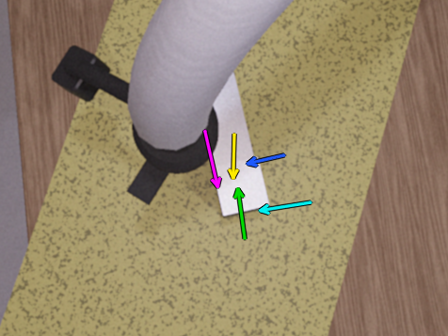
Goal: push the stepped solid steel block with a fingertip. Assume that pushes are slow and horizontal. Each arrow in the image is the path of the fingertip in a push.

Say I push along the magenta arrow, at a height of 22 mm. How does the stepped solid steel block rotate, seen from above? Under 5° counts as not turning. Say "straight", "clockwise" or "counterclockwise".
counterclockwise
